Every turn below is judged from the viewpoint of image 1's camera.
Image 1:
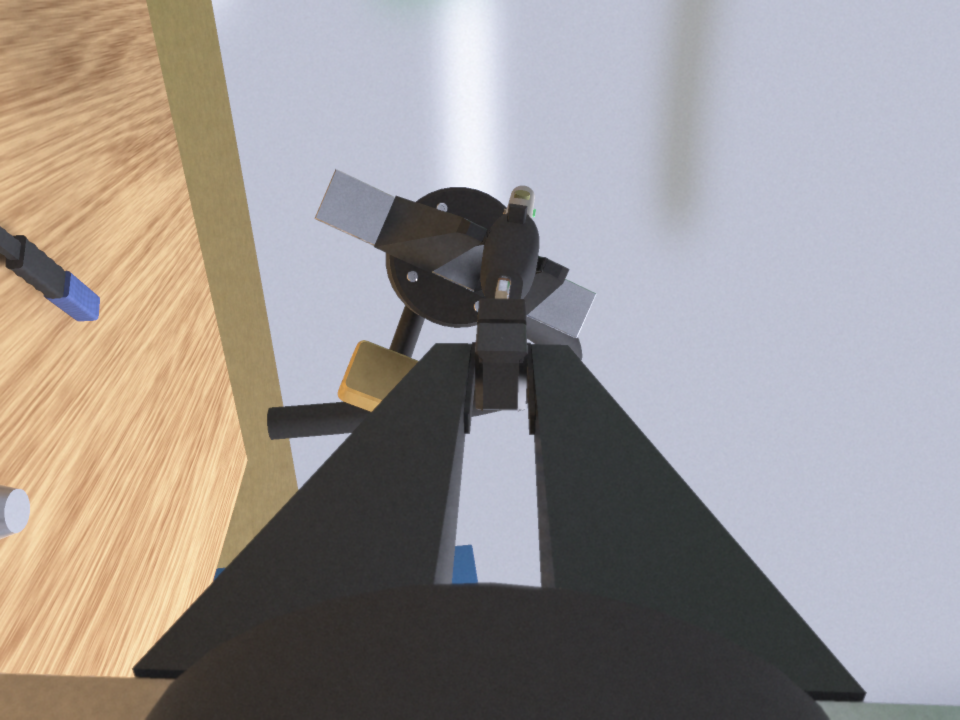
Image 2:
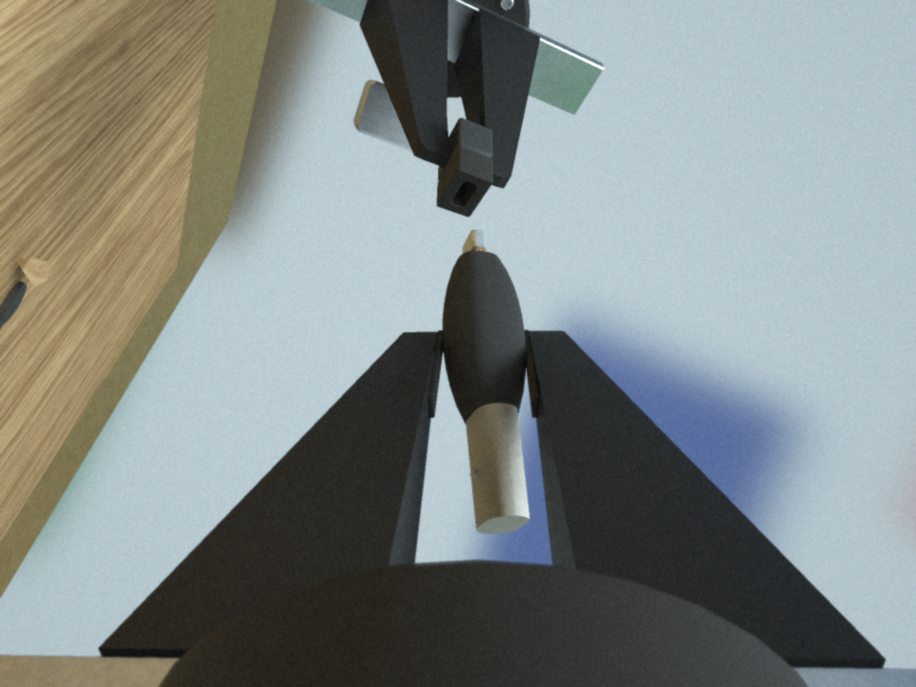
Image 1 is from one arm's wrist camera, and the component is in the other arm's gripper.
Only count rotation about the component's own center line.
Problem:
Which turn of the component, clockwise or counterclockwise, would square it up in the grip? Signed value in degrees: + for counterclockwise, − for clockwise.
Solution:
-21.0
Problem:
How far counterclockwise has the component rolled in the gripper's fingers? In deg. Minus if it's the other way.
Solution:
21.0
